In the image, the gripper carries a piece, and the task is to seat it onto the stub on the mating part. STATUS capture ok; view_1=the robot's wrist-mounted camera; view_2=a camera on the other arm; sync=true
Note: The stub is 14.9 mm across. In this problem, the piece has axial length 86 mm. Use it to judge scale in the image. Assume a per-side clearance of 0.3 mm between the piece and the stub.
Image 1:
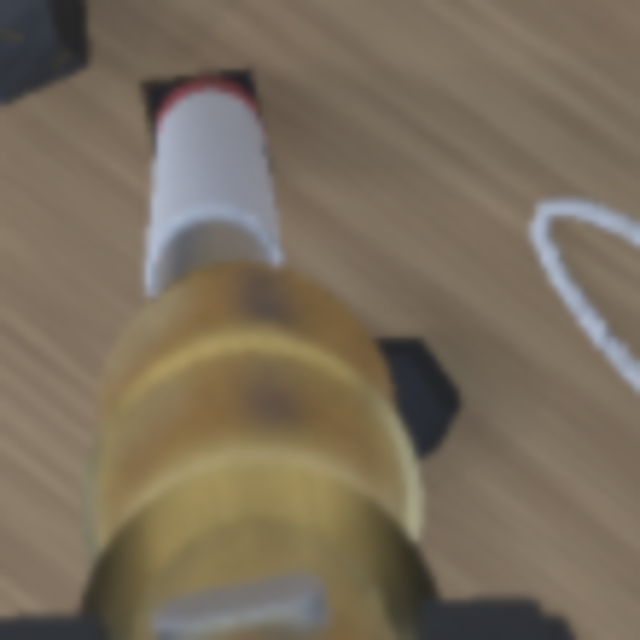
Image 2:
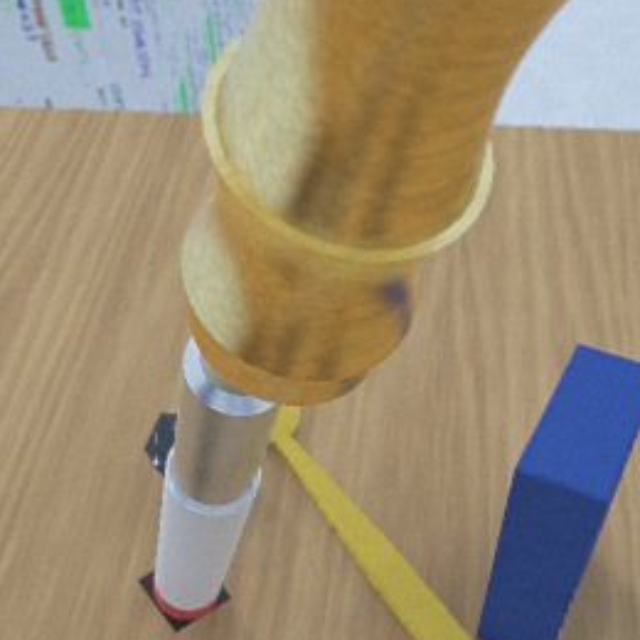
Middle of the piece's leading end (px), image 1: (242, 387)
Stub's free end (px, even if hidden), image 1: (219, 386)
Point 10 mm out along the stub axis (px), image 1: (220, 421)
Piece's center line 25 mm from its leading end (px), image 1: (249, 479)
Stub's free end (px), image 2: (239, 359)
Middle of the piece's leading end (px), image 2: (287, 317)
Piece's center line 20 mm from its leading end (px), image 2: (324, 212)
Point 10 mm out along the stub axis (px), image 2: (248, 320)
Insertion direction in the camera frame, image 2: [-0.20, 0.29, 0.94]
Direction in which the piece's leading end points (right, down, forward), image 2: [-0.23, 0.30, 0.93]
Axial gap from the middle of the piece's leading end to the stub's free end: 12.2 mm
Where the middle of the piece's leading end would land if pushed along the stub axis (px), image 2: (272, 364)
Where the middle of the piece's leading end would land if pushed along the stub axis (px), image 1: (240, 347)

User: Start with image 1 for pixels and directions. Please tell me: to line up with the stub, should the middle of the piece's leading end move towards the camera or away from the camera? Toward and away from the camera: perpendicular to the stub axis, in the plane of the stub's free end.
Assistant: Away

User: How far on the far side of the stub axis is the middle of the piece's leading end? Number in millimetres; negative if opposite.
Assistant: -3.9

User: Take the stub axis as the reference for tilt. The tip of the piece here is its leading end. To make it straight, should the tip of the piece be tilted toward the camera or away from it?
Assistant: The tip should be tilted 2° toward the camera.
